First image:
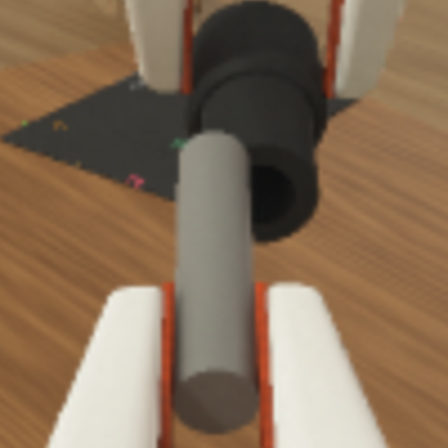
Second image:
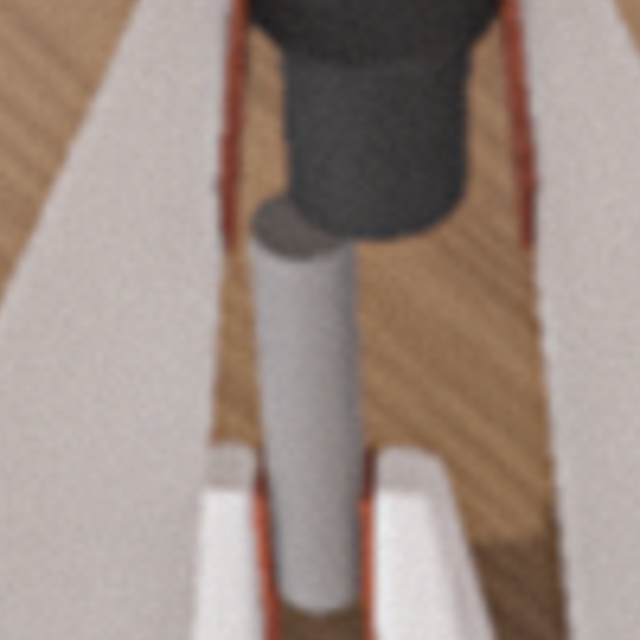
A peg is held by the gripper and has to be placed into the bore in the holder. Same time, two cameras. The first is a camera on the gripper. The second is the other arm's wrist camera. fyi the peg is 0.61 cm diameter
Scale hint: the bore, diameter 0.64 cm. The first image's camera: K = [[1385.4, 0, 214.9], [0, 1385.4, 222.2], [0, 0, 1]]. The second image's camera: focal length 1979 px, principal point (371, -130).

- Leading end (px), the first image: (213, 161)
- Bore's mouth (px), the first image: (259, 195)
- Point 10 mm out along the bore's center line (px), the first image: (262, 263)
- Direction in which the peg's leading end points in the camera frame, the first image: [-0.01, -0.58, 0.82]
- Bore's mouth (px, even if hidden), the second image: (377, 177)
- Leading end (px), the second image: (302, 223)
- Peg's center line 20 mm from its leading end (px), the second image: (315, 459)
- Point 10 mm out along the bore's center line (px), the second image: (378, 300)
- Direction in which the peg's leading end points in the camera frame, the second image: [-0.02, -0.83, -0.55]
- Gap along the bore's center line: 0.2 mm
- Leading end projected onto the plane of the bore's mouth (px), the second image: (302, 221)
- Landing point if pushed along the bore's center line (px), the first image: (213, 160)

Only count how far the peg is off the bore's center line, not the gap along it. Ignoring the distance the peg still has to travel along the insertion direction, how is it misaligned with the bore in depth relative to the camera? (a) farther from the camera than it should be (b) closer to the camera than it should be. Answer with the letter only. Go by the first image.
b

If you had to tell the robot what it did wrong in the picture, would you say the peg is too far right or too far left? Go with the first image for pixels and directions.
I'd say it's too far left.

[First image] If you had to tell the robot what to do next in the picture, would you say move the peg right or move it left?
I'd say move it right.

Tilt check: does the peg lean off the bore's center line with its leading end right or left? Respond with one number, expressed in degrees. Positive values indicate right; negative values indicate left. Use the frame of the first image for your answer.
-0.6
